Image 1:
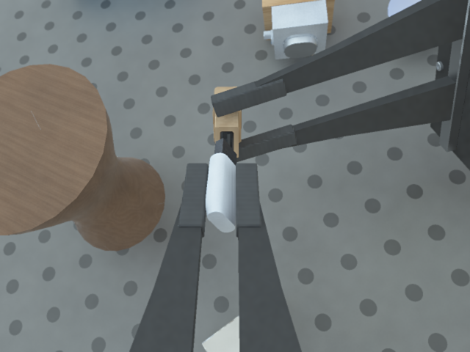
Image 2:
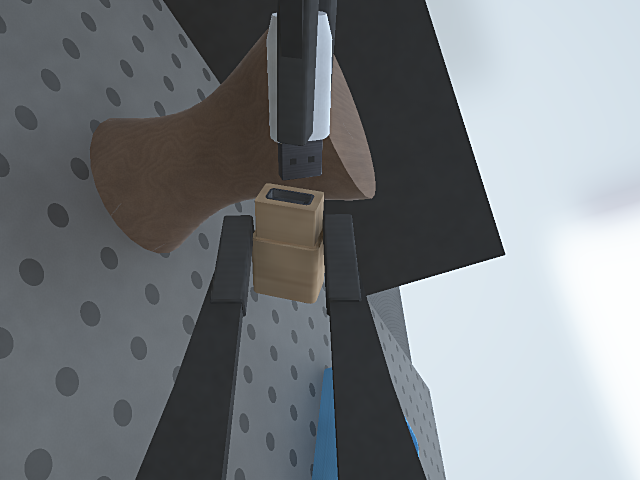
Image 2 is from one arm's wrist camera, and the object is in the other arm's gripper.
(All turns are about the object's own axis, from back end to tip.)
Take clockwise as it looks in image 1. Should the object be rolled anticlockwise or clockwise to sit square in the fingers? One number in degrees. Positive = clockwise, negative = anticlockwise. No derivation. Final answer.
32.0
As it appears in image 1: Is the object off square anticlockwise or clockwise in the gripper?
anticlockwise
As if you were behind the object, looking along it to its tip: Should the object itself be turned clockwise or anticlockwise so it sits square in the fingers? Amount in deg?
32.0° clockwise
